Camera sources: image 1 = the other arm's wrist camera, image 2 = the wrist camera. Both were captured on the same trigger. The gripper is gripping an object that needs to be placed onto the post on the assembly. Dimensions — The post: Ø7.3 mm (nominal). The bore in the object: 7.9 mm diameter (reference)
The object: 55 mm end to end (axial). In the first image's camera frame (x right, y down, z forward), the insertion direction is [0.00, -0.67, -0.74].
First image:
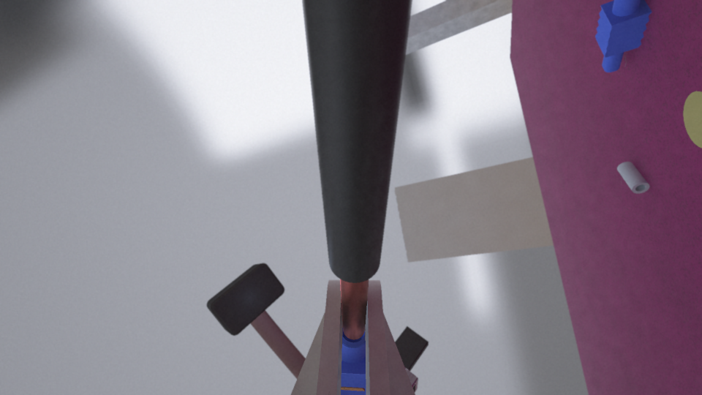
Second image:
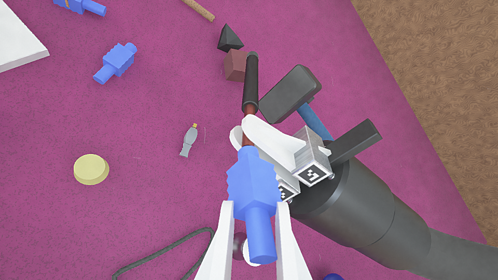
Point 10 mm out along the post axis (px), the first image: (353, 338)
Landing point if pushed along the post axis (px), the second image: (248, 149)

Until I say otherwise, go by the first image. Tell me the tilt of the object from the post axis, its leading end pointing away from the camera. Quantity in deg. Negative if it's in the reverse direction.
+9
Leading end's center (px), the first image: (353, 330)
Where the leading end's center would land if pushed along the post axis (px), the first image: (353, 328)
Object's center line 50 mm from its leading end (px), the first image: (348, 390)
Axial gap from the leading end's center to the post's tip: 2.5 mm
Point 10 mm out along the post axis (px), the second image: (247, 162)
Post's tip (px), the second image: (247, 149)

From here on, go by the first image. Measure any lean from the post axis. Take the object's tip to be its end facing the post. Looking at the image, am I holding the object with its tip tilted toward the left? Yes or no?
No
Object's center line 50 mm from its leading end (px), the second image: (261, 247)
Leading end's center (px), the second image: (247, 152)
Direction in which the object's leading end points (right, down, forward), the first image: [0.04, -0.78, -0.63]
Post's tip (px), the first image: (353, 328)
